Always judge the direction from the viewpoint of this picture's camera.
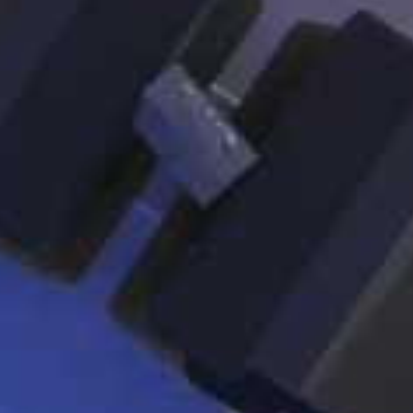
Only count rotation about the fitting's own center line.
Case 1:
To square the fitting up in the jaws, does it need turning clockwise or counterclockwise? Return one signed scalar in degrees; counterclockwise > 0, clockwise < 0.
+15.9
